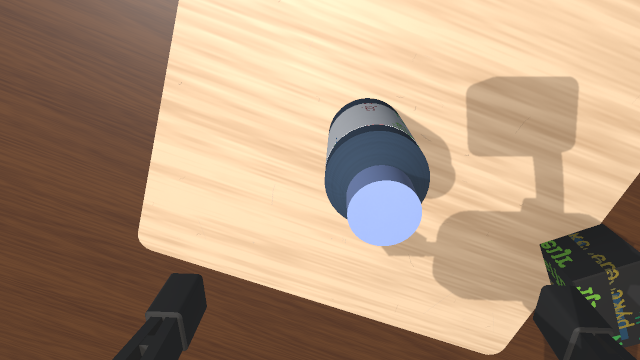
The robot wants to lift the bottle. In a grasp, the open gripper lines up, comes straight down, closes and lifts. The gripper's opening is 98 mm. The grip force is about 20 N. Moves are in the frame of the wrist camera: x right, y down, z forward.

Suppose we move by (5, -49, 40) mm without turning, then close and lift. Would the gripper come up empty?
Yes

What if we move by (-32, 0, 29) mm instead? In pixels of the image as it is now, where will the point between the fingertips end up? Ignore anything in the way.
(273, 272)
